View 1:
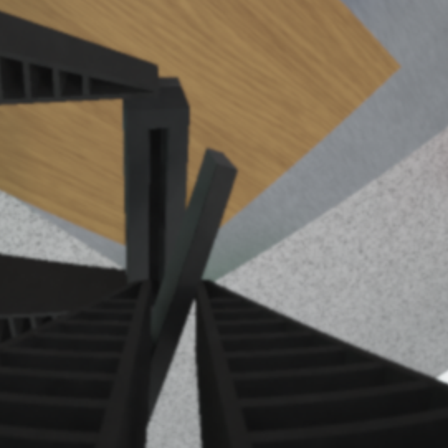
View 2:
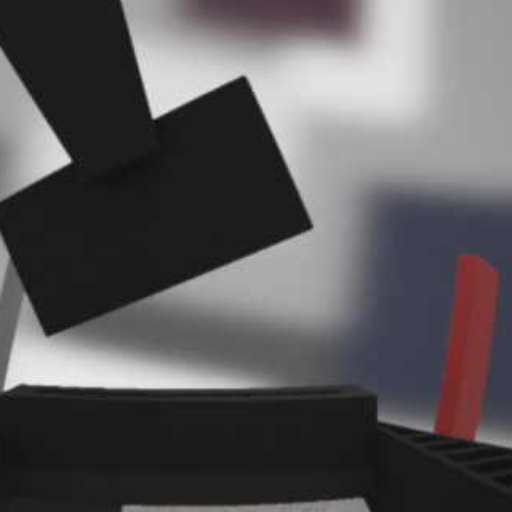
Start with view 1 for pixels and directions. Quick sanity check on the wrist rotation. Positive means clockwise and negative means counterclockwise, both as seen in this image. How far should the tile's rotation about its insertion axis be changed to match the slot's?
-17.7°

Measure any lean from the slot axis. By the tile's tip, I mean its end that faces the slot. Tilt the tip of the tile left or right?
Left

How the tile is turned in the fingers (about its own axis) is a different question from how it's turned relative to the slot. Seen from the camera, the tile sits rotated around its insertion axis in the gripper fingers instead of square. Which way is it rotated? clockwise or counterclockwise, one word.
clockwise

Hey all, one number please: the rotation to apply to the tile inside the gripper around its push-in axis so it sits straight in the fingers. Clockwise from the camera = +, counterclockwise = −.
-17.7°

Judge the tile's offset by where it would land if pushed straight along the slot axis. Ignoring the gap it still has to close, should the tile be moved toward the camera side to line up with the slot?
No

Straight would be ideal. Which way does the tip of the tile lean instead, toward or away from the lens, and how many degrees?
Away from the lens, 25.4°

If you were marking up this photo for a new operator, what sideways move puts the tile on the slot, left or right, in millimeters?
Left, 2.5 mm

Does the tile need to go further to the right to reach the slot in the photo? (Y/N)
N
